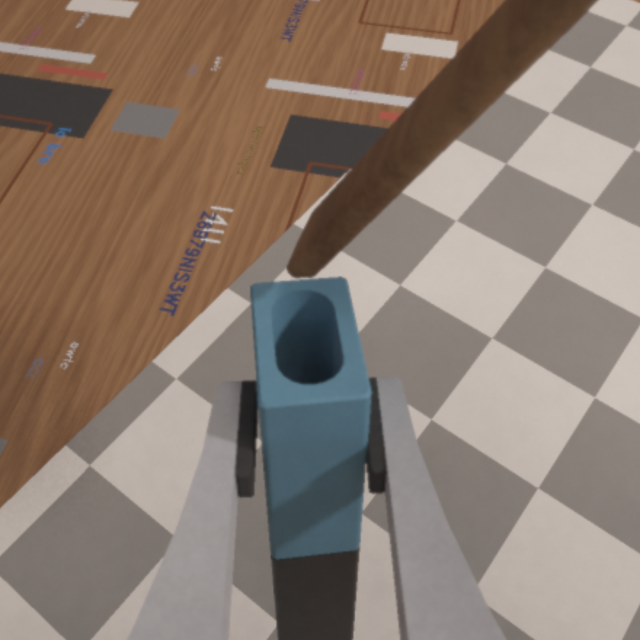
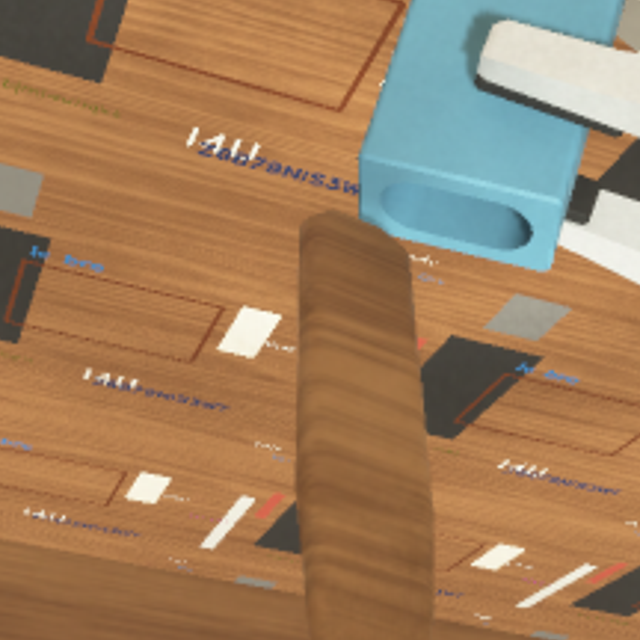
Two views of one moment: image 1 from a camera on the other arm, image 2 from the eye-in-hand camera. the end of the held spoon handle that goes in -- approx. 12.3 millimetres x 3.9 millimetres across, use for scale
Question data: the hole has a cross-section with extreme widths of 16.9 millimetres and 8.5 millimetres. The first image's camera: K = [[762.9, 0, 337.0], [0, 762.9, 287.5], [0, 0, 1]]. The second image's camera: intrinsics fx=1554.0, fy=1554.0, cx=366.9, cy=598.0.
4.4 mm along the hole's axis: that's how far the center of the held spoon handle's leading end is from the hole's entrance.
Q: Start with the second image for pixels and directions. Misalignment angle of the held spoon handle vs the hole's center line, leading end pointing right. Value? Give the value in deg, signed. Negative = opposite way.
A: -10.7
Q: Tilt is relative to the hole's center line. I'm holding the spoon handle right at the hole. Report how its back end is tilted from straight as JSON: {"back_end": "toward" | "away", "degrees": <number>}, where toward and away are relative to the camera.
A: {"back_end": "toward", "degrees": 31.5}
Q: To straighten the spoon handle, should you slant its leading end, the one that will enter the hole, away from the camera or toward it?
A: toward
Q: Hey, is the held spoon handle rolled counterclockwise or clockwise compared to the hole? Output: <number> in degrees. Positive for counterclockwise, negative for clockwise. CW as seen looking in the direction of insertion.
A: -21.0
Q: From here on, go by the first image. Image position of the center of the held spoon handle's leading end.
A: [299, 257]
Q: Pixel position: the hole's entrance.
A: [306, 334]
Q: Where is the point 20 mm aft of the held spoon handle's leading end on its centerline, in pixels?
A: [384, 170]
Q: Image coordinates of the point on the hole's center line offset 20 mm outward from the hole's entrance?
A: [304, 208]
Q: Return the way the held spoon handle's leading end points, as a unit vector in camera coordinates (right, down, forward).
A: [-0.52, 0.48, 0.71]
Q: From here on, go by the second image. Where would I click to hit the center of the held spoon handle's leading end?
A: [354, 228]
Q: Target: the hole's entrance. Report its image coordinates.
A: [455, 216]
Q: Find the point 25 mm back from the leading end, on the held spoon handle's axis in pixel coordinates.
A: [359, 354]
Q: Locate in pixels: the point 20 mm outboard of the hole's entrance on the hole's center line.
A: [406, 376]
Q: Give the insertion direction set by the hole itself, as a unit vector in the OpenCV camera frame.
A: [0.27, -0.90, 0.34]
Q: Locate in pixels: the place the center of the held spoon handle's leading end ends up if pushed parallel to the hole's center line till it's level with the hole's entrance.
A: [365, 194]
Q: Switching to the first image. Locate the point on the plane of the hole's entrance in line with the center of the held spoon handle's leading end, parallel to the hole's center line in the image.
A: [300, 282]
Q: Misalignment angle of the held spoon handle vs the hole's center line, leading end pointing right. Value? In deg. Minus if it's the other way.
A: -29.8
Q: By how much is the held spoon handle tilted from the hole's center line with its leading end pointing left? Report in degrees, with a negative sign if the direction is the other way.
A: 29.8
